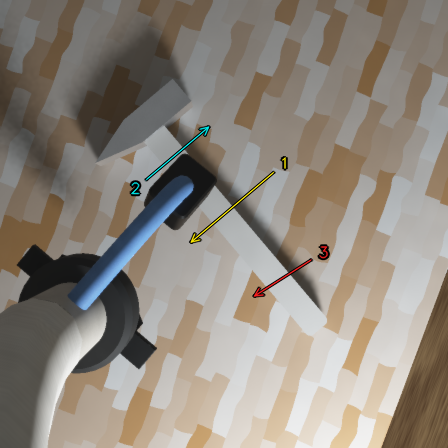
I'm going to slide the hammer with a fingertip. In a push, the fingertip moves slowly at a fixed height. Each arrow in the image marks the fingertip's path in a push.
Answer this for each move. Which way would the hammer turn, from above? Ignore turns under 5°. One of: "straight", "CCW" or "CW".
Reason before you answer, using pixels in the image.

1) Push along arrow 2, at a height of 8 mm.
Center of mass: [160, 136]
Path: [146, 179] to [208, 127]
Looking along the push, its line passes 21 mm right of the center of mass.
Pushing on the right turns it counterclockwise.
Answer: CCW
